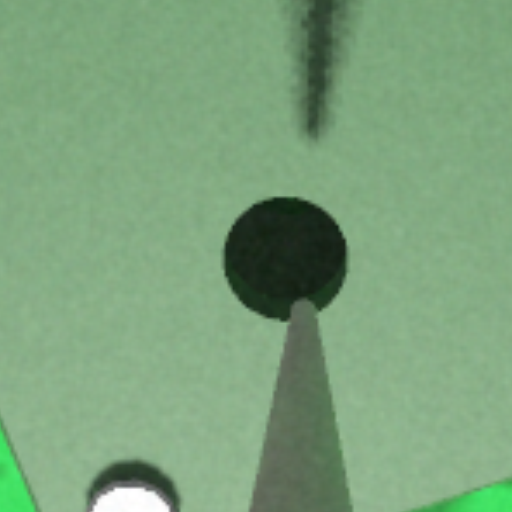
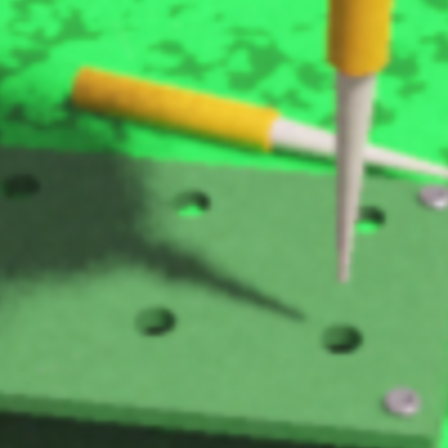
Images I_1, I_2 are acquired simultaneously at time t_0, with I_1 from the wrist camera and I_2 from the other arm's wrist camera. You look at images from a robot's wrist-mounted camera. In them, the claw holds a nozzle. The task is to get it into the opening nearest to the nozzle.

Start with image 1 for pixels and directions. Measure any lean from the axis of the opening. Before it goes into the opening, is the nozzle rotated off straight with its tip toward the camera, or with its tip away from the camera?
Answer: It's rotated with its tip toward the camera.

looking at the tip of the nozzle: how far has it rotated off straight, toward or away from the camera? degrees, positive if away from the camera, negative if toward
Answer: -2.7°

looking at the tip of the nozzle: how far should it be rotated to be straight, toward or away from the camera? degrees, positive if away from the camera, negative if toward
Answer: +2.7°

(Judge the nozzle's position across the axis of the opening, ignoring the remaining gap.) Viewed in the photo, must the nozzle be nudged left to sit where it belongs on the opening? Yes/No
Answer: Yes
